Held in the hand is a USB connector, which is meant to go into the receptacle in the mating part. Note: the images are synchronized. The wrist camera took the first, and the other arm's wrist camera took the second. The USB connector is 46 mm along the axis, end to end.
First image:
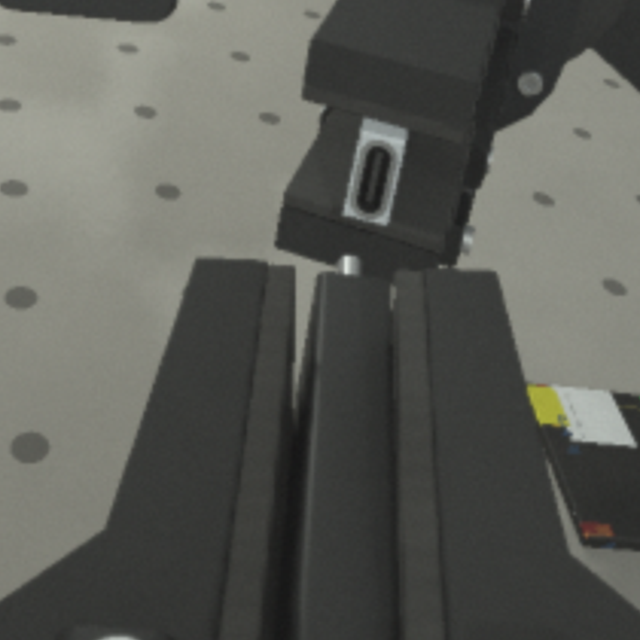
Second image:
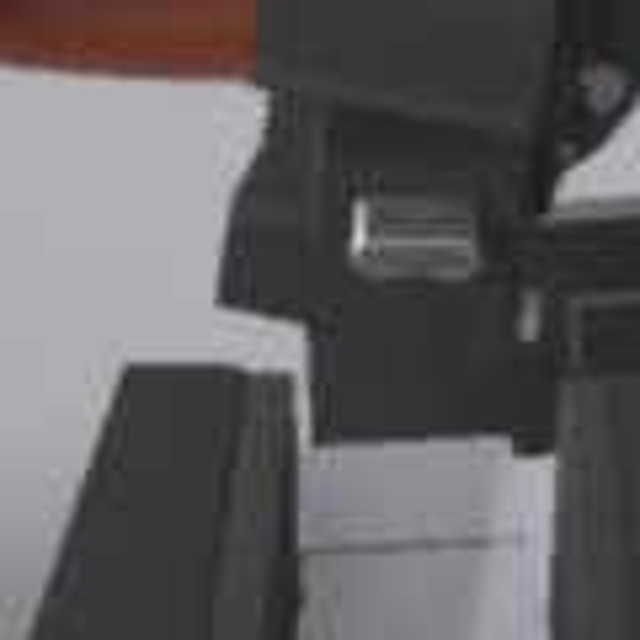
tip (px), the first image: [345, 288]
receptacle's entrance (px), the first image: [373, 179]
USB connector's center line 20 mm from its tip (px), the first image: [339, 445]
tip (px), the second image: [415, 259]
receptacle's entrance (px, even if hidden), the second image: [403, 480]
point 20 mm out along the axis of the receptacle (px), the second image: [379, 272]
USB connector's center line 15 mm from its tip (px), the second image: [418, 166]
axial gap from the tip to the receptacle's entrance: 20.4 mm
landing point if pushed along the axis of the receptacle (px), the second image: [446, 469]
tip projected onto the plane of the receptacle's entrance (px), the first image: [365, 196]
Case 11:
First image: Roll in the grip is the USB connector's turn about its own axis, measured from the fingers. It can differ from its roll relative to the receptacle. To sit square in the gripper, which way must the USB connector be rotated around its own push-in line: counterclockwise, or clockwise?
It must be rotated counterclockwise, by 7.1 degrees.
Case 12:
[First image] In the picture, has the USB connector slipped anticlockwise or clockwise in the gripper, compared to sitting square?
clockwise
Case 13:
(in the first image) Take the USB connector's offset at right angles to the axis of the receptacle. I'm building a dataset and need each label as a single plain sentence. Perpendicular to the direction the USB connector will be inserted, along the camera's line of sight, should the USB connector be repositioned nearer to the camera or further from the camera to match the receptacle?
It should be repositioned nearer to the camera.
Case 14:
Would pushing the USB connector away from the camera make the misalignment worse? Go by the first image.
Yes
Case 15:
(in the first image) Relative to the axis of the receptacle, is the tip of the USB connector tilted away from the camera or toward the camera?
toward
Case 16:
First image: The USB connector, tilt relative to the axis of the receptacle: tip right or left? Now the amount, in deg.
left, 6.7°
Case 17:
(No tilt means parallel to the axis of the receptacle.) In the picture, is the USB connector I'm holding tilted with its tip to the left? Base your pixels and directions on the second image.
Yes
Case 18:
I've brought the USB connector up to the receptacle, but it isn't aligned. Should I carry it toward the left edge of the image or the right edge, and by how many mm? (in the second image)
The left edge, 2.4 mm
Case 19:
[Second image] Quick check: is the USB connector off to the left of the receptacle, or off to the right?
It's off to the right.
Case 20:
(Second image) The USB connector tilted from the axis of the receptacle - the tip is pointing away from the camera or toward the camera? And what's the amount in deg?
toward, 7.3°
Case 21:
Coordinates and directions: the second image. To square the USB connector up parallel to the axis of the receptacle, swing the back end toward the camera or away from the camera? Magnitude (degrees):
toward, 7.3°
